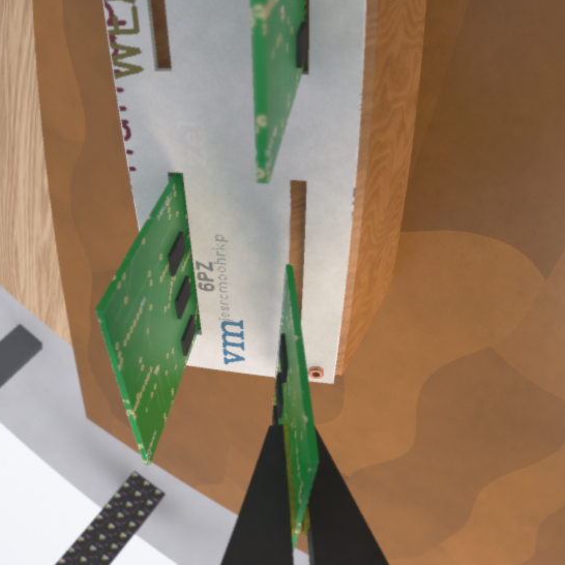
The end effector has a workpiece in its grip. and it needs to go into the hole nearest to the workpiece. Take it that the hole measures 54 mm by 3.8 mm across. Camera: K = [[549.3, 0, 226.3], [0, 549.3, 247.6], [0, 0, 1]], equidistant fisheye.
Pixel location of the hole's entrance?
[296, 273]

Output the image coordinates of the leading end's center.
[281, 340]

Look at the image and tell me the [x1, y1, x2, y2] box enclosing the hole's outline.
[286, 179, 306, 347]

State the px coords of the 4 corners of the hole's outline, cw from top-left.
[289, 179], [306, 181], [299, 347], [286, 345]

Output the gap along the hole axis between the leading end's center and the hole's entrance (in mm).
8.3

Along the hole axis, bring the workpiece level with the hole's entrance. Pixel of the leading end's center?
[286, 318]

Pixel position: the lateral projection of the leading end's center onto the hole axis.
[291, 295]

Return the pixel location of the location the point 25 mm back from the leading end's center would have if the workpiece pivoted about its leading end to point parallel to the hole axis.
[265, 418]

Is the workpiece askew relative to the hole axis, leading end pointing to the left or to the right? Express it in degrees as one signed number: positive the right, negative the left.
-12.5

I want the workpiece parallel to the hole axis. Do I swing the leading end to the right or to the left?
Right

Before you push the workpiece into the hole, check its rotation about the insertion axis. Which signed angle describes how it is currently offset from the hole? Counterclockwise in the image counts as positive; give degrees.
-3.1°

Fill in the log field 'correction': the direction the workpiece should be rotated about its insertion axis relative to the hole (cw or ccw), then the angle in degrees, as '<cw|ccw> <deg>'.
ccw 3.1

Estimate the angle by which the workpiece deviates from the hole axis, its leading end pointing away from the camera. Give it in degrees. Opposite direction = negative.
1.4

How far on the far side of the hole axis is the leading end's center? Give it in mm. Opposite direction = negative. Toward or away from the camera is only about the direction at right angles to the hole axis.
16.4

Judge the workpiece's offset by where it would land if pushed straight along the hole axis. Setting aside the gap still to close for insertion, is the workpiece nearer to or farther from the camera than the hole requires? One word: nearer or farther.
farther
